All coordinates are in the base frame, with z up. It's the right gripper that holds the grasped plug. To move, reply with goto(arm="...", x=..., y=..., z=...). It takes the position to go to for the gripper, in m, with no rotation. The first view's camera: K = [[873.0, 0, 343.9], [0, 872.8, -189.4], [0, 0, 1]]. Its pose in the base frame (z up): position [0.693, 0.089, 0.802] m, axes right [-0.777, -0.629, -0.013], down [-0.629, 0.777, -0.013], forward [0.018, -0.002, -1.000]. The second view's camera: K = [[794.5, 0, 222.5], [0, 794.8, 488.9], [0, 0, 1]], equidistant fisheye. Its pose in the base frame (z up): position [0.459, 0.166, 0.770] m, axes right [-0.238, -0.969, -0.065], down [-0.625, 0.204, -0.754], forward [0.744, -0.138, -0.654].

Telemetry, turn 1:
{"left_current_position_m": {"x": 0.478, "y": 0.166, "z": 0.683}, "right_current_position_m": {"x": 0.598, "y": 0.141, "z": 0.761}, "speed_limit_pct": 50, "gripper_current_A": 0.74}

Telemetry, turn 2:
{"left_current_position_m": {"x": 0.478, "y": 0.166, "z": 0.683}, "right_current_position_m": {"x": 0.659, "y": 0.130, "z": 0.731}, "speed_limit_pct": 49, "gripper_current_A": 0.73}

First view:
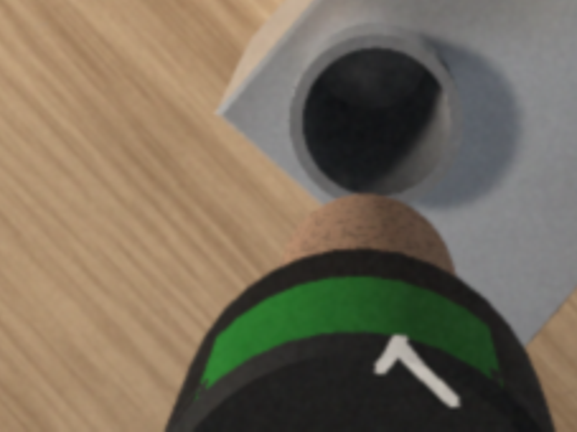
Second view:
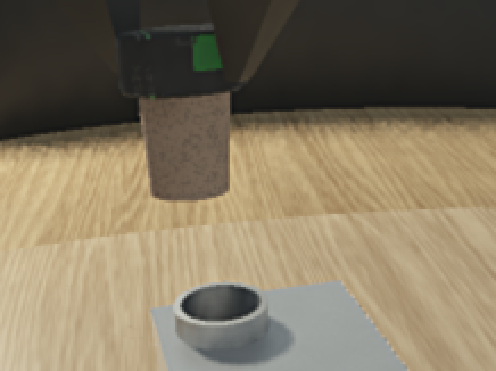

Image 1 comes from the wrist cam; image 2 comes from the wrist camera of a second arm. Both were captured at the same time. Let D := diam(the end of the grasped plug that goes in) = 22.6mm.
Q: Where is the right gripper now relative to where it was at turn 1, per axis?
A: {"x": 0.061, "y": -0.011, "z": -0.030}
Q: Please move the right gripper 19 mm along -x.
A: goto(arm="right", x=0.640, y=0.130, z=0.731)
